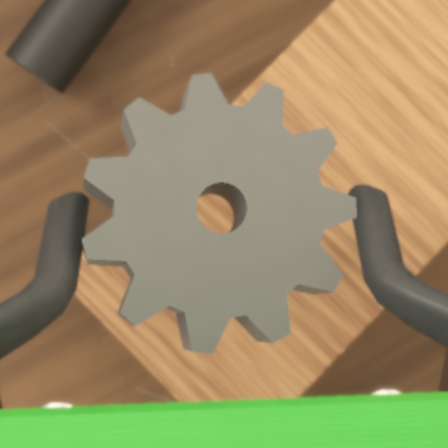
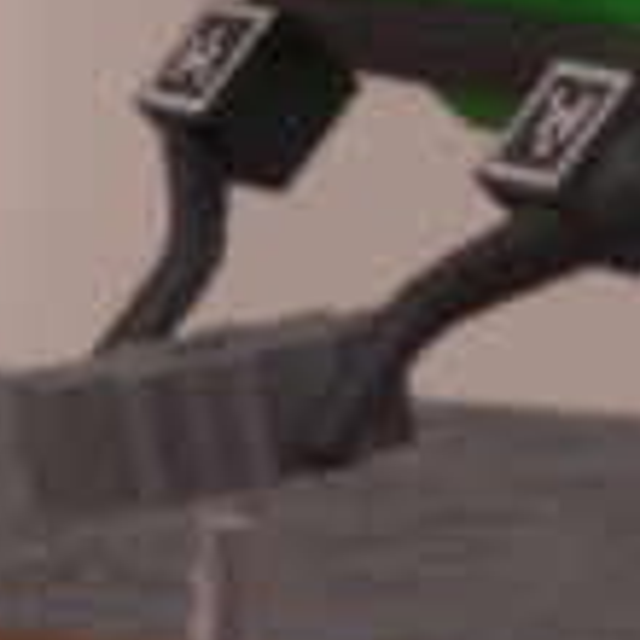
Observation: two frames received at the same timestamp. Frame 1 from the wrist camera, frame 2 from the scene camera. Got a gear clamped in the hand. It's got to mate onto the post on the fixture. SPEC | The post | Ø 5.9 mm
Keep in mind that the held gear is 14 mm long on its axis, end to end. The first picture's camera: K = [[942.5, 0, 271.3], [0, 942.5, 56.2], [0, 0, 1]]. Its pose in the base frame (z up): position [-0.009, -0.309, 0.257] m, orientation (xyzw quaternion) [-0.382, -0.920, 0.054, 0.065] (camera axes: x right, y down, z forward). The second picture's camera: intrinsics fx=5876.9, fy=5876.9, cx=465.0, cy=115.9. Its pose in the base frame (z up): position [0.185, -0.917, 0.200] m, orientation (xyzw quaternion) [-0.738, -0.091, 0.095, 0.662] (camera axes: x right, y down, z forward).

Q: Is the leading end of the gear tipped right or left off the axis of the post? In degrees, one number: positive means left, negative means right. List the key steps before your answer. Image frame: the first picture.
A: Leading end at [210, 217]
10 mm back along its center line: [218, 210]
If it were straight, that would be at [207, 222]
The difference has a component of 10.5 px right
At about 6.27 px/mm, that's 10.5 / 6.27 = 1.7 mm
Its back end leans asin(1.7 / 10) = 10° that way, so its leading end points left
So: 10

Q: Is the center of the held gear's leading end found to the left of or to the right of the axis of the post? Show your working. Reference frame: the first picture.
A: Leading end at [210, 217], post at [291, 255]
Gap along the axis ≈ 8.5 mm
Pushed straight on, it lands at [212, 213]
Its miss has a component of 78.6 px left
Scale that way ≈ 5.59 px/mm
Offset = 78.6 / 5.59 = 14.1 mm
So: Left

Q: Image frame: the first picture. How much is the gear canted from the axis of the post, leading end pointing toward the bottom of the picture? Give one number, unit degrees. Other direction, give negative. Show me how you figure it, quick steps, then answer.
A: Leading end at [210, 217]
10 mm back along its center line: [218, 210]
If it were straight, that would be at [207, 222]
The difference has a component of 11.6 px toward the top of the picture
At about 6.33 px/mm, that's 11.6 / 6.33 = 1.8 mm
Its back end leans asin(1.8 / 10) = 10° that way, so its leading end points toward the bottom of the picture
So: 10

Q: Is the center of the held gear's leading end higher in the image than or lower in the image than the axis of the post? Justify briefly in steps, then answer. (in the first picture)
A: Leading end at [210, 217], post at [291, 255]
Gap along the axis ≈ 8.5 mm
Pushed straight on, it lands at [212, 213]
Its miss has a component of 41.7 px toward the top of the picture
Scale that way ≈ 5.66 px/mm
Offset = 41.7 / 5.66 = 7.4 mm
So: Higher
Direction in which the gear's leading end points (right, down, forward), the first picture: [-0.19, 0.27, 0.94]
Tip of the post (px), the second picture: [225, 520]
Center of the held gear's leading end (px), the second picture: [228, 472]
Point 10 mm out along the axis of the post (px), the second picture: [229, 433]
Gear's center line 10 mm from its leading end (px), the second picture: [211, 384]
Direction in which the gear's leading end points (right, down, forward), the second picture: [0.18, 0.98, 0.07]
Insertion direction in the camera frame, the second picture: [-0.06, 0.99, 0.13]
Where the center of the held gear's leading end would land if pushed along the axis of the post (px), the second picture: [224, 548]
